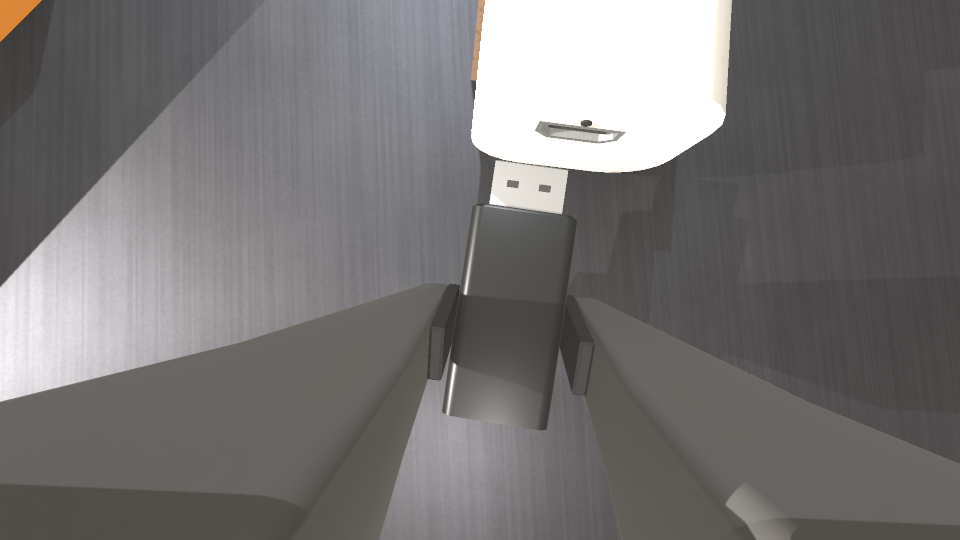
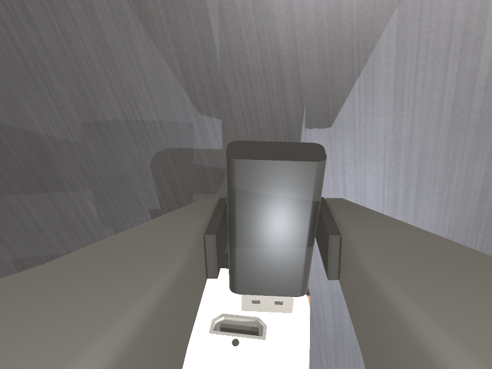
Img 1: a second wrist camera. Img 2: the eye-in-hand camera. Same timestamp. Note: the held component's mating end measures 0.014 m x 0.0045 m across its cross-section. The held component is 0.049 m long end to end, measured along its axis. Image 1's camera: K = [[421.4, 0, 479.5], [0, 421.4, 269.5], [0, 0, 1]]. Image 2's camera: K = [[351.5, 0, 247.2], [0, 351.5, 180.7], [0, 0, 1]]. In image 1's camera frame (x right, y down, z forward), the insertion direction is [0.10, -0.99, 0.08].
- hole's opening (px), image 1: [577, 133]
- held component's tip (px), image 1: [531, 167]
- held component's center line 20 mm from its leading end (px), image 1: [516, 267]
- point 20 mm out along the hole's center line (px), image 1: [569, 236]
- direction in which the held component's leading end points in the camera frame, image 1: [0.15, -0.99, 0.01]
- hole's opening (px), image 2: [238, 325]
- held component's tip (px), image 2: [266, 305]
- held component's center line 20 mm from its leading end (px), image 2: [269, 254]
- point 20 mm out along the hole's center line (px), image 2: [233, 281]
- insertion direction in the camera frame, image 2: [0.05, 0.81, 0.59]
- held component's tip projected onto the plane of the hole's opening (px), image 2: [267, 319]
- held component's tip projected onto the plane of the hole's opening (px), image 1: [534, 134]

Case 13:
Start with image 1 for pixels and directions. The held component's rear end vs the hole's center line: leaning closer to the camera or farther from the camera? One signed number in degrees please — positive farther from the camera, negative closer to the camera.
3

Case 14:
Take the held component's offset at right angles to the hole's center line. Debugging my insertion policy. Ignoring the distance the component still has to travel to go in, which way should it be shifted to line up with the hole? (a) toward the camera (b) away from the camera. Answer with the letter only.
a

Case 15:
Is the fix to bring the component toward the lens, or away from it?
Toward the lens, 1 mm.

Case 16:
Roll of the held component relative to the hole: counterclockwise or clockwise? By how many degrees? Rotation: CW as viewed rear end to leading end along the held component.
6° counterclockwise

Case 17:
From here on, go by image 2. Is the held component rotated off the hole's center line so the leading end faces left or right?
left

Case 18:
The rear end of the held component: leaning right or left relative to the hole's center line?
right
